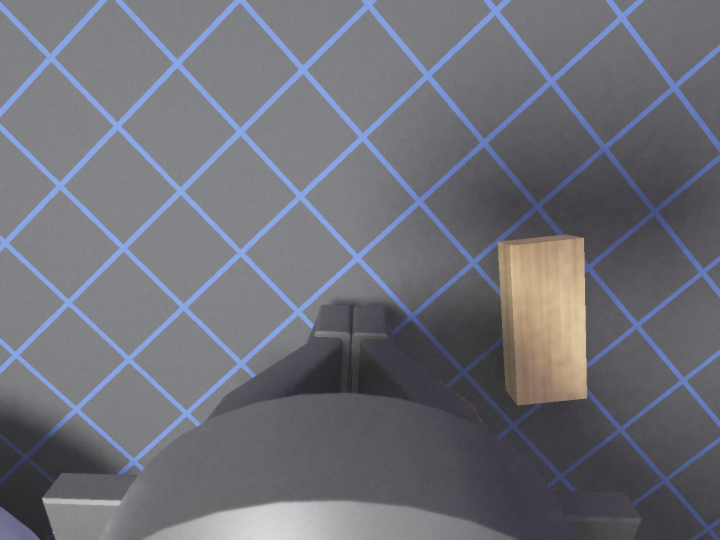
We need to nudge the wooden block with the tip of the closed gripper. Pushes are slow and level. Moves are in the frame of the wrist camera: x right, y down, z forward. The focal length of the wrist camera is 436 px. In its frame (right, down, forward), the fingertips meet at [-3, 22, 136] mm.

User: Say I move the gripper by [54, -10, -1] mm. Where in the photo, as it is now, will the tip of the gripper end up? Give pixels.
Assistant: [526, 309]

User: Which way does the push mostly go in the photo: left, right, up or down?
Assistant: right

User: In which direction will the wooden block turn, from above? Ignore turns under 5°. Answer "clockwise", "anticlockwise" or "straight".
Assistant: clockwise
